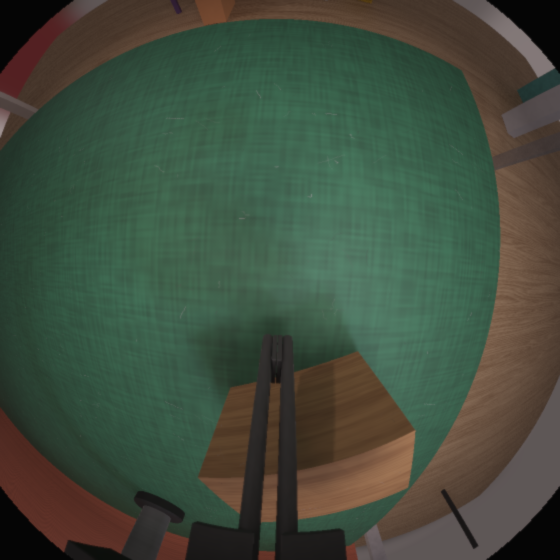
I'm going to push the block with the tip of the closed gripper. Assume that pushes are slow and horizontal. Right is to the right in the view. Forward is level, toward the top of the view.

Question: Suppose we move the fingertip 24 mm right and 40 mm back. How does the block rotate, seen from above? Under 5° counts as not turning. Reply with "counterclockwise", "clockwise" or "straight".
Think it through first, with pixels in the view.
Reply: The push goes from (277, 347) to (316, 403).
In the view, it goes mostly down.
The center of mass is at (310, 442). Projected to the push's height, it's at (307, 425).
The push's line passes right of the center of mass.
Pushing down, right of the center of mass, turns it clockwise.
Answer: clockwise

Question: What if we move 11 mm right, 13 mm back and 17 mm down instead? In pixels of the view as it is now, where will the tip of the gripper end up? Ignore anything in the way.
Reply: (296, 354)
